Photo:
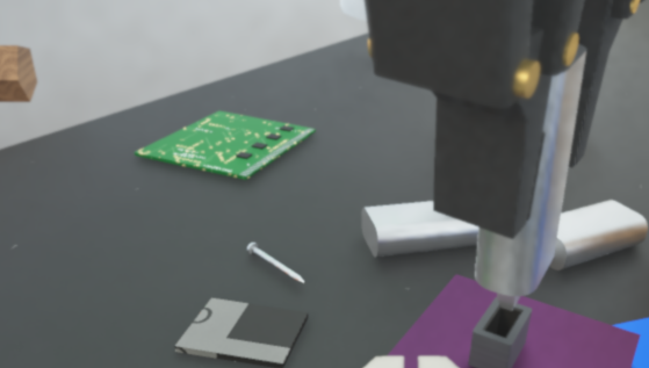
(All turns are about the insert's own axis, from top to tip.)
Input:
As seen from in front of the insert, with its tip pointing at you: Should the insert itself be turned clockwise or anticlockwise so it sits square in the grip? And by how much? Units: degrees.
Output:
Anticlockwise, 5°
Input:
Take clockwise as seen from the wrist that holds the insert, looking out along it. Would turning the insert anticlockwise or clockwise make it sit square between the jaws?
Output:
Clockwise
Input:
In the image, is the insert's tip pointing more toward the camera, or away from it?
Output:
Away
